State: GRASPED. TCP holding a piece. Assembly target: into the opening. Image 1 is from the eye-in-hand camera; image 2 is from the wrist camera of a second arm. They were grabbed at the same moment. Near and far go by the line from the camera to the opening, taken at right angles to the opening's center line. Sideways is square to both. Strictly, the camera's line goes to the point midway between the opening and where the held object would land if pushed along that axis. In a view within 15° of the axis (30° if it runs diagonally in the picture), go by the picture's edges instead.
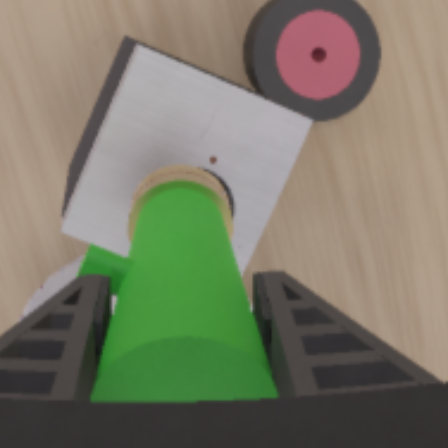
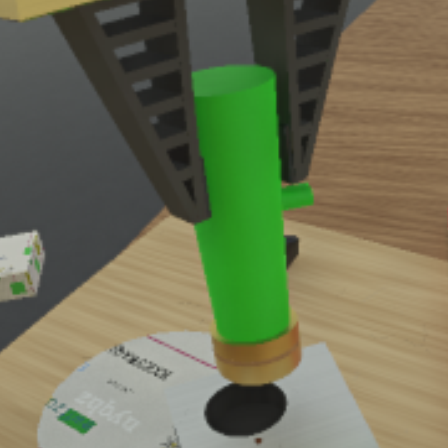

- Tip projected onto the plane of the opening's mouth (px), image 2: (269, 406)
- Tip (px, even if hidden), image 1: (179, 209)
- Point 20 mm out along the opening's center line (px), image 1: (201, 233)
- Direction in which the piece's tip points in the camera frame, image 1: [0.01, -0.19, 0.98]
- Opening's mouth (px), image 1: (190, 210)
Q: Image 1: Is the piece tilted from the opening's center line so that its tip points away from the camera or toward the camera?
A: Toward
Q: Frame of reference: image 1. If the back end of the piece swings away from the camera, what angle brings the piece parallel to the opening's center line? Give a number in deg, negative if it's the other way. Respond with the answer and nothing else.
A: -3
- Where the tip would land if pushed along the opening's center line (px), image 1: (172, 192)
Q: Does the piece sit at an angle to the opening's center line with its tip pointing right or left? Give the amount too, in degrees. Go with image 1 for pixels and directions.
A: Right, 8 degrees
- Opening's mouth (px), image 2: (245, 407)
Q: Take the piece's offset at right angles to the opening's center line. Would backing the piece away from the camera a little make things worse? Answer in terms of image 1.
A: No
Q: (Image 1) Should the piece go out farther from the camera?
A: Yes
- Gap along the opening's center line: 16.2 mm
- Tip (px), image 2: (259, 362)
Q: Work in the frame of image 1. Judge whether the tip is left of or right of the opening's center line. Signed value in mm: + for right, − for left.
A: -2.2
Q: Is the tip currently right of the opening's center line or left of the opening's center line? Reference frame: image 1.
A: Left
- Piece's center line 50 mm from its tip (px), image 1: (182, 316)
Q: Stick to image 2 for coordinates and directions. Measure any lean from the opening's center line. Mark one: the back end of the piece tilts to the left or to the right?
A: right
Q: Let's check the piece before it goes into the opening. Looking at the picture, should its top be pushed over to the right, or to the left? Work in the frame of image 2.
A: Left
